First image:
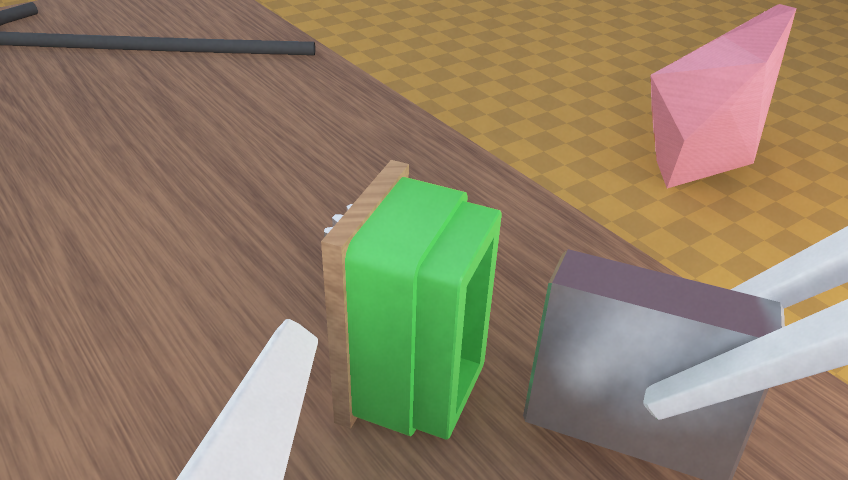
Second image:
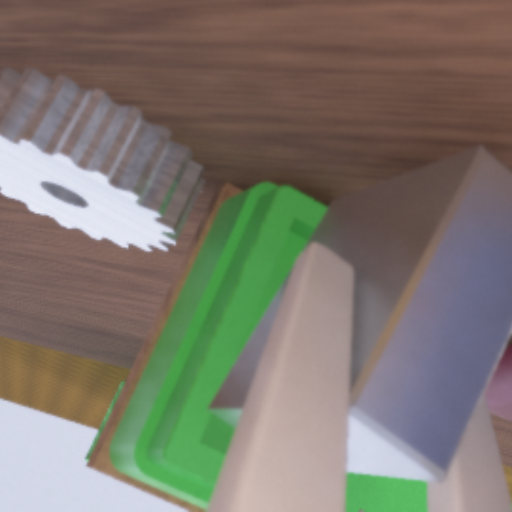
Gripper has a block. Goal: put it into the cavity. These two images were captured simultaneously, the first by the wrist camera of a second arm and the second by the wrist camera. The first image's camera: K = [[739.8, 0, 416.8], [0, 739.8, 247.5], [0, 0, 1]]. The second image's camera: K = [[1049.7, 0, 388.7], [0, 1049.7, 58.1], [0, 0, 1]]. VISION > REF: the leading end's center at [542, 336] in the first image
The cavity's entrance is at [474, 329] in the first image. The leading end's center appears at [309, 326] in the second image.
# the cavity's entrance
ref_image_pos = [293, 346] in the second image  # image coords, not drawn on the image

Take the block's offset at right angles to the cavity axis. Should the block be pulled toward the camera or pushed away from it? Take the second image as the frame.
pushed
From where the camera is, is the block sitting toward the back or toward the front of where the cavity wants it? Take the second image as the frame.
front
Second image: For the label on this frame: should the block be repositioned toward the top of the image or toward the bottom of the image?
Bottom
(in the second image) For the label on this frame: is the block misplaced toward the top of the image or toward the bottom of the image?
Top
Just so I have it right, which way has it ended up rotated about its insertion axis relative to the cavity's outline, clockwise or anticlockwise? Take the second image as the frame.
Clockwise
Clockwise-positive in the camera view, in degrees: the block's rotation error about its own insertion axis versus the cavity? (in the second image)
9°
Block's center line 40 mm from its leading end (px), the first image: [727, 389]
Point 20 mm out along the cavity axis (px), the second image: [347, 338]
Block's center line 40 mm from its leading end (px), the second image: [442, 306]
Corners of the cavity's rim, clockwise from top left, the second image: [294, 217], [375, 262], [292, 485], [199, 442]
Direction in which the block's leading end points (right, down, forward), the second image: [-0.49, 0.28, 0.83]
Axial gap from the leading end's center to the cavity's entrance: 15 mm
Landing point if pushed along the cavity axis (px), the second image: [271, 333]
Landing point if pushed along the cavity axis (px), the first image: [480, 317]
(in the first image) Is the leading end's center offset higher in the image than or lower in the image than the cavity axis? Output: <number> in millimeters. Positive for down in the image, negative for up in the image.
-3
